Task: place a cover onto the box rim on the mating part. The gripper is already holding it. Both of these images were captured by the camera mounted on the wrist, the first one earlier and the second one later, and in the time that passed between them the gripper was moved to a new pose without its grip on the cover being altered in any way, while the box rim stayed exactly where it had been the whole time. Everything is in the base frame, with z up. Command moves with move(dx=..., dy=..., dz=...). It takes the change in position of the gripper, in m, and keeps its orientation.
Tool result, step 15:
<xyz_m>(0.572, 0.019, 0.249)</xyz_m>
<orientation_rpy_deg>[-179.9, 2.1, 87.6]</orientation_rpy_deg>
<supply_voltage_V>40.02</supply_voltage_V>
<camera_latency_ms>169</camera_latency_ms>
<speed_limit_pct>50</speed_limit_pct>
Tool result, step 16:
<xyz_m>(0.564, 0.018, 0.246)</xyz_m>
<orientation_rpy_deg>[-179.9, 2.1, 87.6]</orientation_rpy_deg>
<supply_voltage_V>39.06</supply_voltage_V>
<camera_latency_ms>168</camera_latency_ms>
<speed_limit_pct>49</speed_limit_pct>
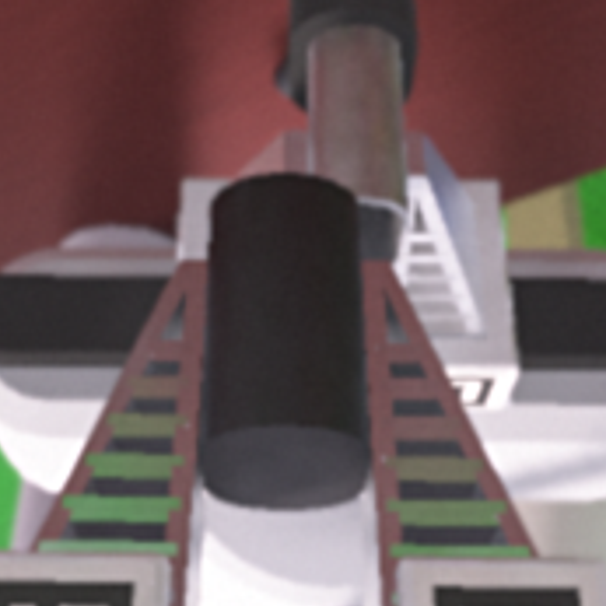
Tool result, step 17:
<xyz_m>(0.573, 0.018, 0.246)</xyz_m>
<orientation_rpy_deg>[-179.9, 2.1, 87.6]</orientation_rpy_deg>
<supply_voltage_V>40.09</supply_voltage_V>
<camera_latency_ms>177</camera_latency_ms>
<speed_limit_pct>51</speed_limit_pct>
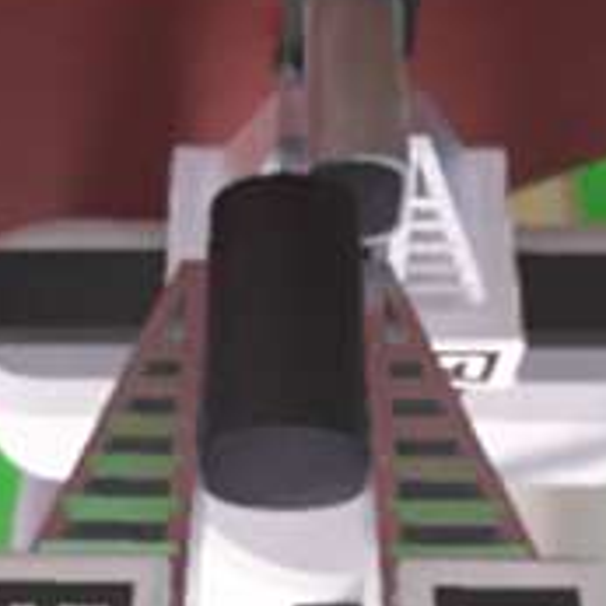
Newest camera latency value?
177 ms
